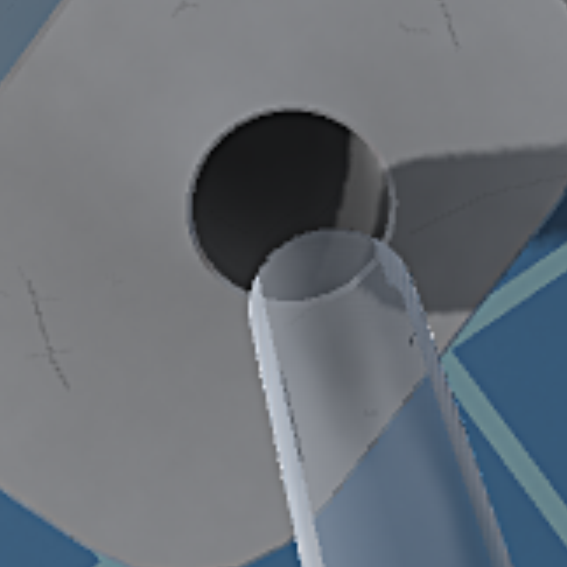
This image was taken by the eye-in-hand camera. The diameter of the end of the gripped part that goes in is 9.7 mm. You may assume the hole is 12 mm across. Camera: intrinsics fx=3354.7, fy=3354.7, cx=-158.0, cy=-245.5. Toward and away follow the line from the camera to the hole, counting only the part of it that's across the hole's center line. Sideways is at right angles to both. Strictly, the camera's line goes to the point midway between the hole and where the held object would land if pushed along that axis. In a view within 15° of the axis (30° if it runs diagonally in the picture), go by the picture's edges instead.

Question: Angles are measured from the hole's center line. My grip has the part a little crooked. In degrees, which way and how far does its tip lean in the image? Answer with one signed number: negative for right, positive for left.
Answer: -2°
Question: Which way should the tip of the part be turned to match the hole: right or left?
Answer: Left
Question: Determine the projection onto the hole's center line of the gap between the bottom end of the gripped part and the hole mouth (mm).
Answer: 9
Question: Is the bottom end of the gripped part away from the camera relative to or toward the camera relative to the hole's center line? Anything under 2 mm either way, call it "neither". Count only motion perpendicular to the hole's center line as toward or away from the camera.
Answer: away
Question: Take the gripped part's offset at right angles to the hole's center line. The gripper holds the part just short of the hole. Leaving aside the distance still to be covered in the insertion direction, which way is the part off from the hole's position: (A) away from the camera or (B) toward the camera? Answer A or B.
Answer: A
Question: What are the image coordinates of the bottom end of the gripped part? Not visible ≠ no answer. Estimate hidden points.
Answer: (331, 301)
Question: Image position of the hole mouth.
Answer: (291, 208)
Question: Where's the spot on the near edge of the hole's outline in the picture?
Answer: (256, 118)
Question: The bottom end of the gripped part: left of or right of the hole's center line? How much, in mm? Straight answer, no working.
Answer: 0 mm
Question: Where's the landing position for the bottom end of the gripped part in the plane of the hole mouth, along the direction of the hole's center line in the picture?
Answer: (312, 252)
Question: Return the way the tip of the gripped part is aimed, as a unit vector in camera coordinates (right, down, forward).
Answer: [0.04, -0.21, 0.98]
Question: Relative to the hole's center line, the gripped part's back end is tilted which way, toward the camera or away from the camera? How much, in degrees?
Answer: 2° away
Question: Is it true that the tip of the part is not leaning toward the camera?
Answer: No
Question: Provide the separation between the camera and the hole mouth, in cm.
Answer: 20.7 cm
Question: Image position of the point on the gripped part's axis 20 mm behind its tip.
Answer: (371, 445)
